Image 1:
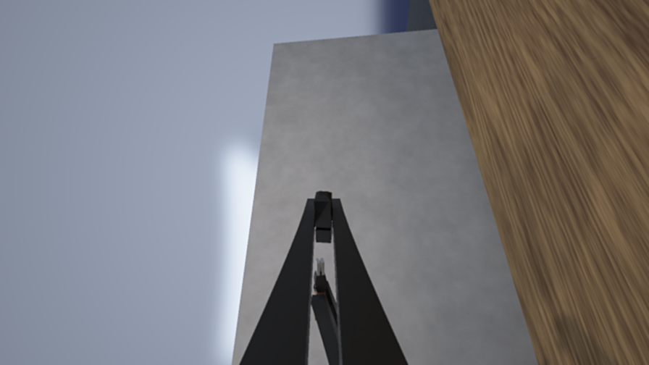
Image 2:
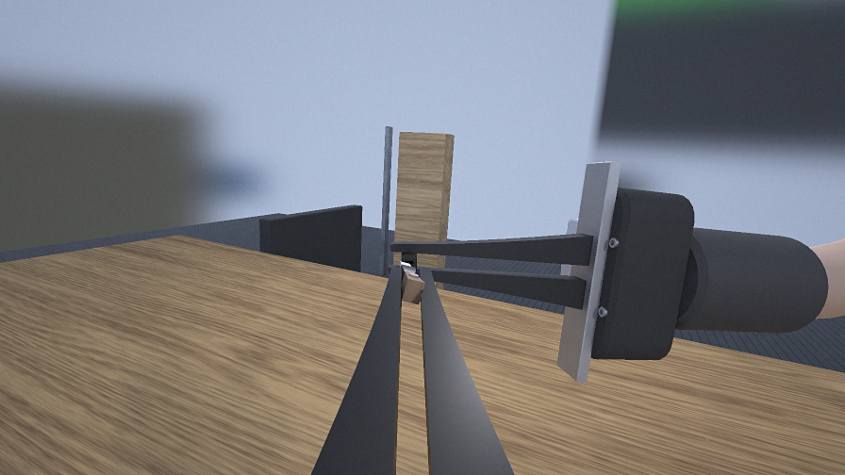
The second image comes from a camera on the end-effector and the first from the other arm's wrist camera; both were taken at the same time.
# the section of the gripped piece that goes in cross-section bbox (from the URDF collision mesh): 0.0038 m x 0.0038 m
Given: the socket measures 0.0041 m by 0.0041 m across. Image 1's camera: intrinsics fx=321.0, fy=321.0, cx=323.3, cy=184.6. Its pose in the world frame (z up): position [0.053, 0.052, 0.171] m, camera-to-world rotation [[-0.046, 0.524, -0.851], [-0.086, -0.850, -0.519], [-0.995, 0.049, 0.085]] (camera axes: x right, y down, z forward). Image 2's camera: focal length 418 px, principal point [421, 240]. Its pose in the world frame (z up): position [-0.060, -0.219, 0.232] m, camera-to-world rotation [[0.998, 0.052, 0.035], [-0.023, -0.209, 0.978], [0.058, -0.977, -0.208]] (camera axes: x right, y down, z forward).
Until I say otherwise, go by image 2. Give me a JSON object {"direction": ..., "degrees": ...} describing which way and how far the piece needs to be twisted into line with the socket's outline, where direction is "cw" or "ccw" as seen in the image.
{"direction": "ccw", "degrees": 16}

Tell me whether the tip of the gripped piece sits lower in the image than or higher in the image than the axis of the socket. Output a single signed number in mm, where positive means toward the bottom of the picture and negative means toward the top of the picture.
-2.6

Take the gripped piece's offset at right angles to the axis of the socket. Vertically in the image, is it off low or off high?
High

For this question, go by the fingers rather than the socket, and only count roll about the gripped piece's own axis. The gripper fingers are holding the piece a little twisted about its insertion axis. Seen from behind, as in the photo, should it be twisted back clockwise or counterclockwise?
Counterclockwise

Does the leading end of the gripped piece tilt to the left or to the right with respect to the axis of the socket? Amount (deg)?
5° left

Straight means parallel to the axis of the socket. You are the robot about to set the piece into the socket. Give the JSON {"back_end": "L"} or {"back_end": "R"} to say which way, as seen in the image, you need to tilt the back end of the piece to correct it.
{"back_end": "L"}
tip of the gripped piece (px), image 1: [320, 260]
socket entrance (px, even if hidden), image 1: [324, 238]
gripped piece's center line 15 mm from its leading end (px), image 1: [320, 283]
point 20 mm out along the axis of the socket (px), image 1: [324, 269]
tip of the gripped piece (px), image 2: [403, 267]
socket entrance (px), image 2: [409, 265]
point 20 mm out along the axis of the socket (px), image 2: [408, 275]
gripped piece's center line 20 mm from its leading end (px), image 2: [408, 278]
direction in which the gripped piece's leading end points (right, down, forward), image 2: [-0.12, -0.14, 0.98]
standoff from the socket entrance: 16.0 mm
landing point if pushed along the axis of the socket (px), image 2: [404, 259]
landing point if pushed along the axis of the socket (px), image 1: [319, 235]

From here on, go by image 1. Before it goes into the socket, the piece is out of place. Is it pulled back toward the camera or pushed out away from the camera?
Pushed out

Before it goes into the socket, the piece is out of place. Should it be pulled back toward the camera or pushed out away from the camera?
Pulled back
